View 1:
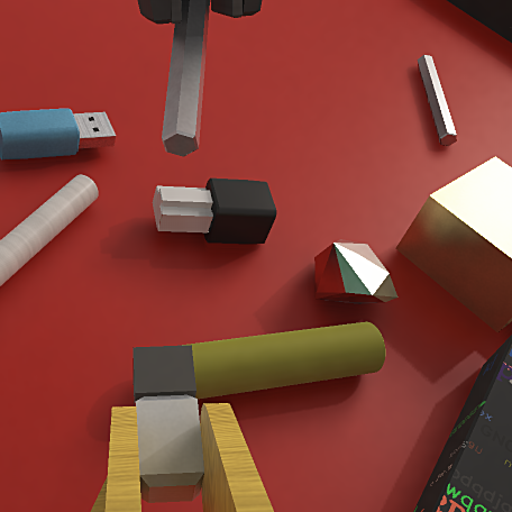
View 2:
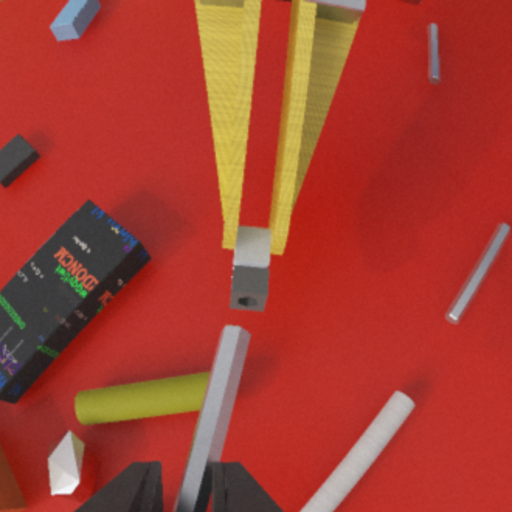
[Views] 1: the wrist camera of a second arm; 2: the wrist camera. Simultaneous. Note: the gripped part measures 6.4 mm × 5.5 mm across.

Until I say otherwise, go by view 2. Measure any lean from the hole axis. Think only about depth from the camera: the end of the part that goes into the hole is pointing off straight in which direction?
Away from the camera
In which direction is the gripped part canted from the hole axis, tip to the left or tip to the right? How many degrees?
Right, 9°
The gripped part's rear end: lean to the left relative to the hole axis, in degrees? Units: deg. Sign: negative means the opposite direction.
9
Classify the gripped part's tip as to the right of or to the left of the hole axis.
Left
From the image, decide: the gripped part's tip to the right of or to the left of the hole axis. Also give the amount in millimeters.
Left, 2 mm
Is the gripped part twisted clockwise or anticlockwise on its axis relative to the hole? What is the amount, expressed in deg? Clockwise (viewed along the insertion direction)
Clockwise, 14°
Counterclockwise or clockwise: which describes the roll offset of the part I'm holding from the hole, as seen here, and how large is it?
Clockwise, 14°.
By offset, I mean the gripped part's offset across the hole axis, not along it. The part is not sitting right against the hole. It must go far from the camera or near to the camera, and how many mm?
Far from the camera, by 31 mm.
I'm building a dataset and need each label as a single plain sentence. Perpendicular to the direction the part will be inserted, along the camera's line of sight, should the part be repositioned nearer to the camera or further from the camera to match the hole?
It should be repositioned further from the camera.
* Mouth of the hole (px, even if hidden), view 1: x=161, y=361
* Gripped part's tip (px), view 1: x=180, y=145
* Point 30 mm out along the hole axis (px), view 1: x=151, y=229
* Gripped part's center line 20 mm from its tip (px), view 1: x=188, y=61
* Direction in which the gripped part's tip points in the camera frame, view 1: [-0.11, 0.83, -0.54]
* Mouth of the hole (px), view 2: x=248, y=301
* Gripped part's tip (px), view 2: x=236, y=330
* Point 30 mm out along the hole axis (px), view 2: x=240, y=402
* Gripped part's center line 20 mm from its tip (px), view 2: x=212, y=422
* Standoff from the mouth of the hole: 23 mm
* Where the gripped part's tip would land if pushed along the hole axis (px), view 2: x=243, y=240
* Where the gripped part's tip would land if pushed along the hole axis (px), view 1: x=193, y=259
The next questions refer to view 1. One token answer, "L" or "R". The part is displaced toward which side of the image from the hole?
R
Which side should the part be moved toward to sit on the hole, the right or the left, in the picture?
left
